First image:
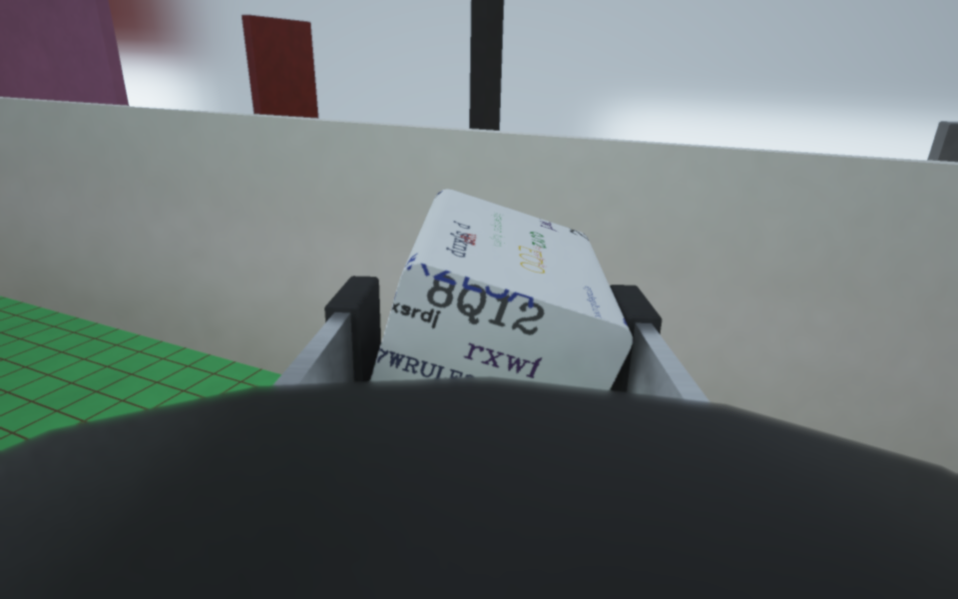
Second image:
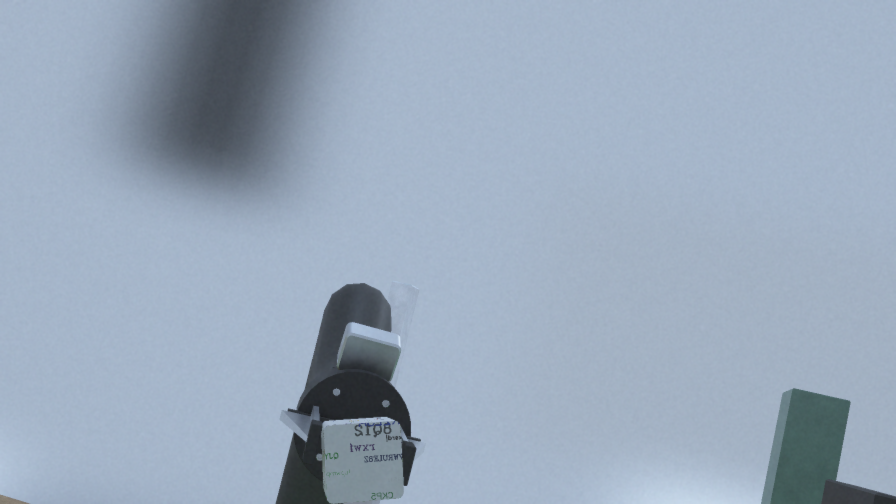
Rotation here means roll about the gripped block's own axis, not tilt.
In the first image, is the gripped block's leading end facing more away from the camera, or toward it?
Away

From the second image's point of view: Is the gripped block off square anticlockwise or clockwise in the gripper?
Anticlockwise

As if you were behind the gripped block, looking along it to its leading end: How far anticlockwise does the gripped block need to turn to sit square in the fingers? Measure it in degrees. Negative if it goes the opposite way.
17

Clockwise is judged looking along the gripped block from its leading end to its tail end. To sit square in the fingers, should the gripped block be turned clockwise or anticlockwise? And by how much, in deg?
Clockwise, 17 degrees
